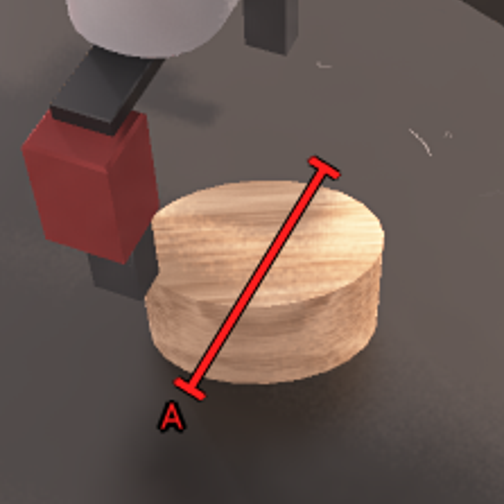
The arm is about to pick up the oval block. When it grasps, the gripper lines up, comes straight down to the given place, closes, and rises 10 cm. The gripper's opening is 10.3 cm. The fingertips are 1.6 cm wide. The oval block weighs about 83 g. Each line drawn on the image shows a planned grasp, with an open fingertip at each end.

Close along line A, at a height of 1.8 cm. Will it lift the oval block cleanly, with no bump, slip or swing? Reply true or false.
true
